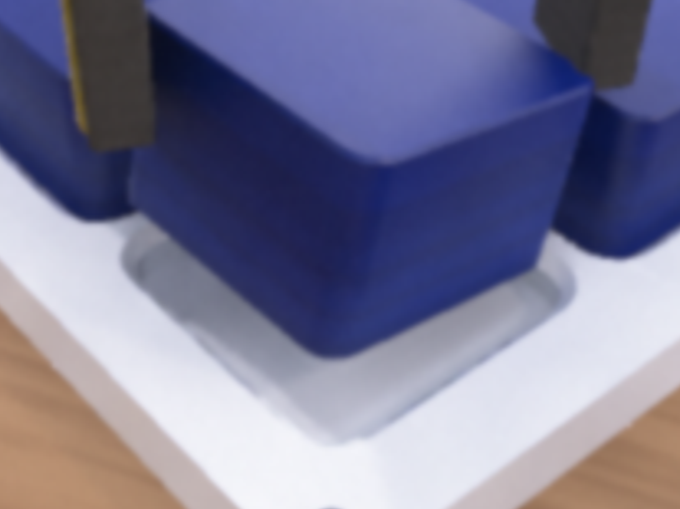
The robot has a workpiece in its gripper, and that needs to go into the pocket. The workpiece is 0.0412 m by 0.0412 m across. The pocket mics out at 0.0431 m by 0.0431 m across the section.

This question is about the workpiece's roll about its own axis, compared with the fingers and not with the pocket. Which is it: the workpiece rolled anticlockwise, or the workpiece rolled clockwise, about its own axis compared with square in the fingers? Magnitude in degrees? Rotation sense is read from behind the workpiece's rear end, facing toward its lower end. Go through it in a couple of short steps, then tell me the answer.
Across its lower end, its midline runs from [240, 158] to [444, 311]
Square in the fingers, that would run from [303, 149] to [375, 326]
So it's rolled about 29° anticlockwise
So: 29° anticlockwise

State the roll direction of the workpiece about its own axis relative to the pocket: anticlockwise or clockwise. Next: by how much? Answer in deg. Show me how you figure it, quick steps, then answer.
Across its lower end, its midline runs from [240, 158] to [444, 311]
Matched to the pocket, that would run from [243, 157] to [441, 313]
So it's rolled about 2° anticlockwise
So: 2° anticlockwise

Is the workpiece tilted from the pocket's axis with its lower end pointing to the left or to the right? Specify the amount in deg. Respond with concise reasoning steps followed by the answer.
Lower end at [336, 230]
20 mm back along its center line: [361, 97]
If it were straight, that would be at [340, 106]
The difference has a component of 21.1 px to the right
At about 8.21 px/mm, that's 21.1 / 8.21 = 2.6 mm
Its rear end leans asin(2.6 / 20) = 7° that way, so its lower end points to the left
So: 7° left

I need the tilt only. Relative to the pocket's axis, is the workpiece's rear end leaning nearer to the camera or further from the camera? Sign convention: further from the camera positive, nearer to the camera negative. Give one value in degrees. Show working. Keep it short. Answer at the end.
If it were straight, the workpiece would be seen about 49° from end-on
It's seen about 56° from end-on
Its rear end leans 56 - 49 = 7° further from the camera, so its lower end points nearer to the camera
So: 7

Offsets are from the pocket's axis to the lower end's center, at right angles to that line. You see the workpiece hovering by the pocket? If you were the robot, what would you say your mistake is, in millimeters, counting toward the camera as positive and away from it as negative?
-3.1 mm

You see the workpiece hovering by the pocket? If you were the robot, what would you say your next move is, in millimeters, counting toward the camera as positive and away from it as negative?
+3.1 mm
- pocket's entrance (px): [347, 267]
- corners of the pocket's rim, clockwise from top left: [119, 251], [362, 129], [579, 284], [329, 447]
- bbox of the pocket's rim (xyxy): [119, 129, 579, 447]
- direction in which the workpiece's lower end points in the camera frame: [-0.16, 0.79, 0.59]
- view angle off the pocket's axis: 47°
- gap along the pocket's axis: 3.8 mm
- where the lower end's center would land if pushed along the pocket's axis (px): [335, 251]
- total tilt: 10°
